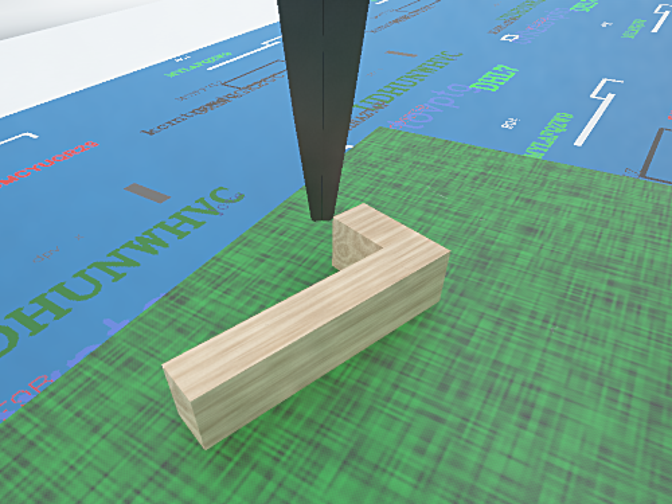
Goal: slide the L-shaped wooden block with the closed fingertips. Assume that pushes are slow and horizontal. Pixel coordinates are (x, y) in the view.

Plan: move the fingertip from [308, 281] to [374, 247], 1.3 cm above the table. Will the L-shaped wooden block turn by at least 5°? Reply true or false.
true

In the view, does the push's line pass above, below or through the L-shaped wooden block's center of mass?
Above it

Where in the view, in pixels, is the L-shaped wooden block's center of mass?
[334, 308]

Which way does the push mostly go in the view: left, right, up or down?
right
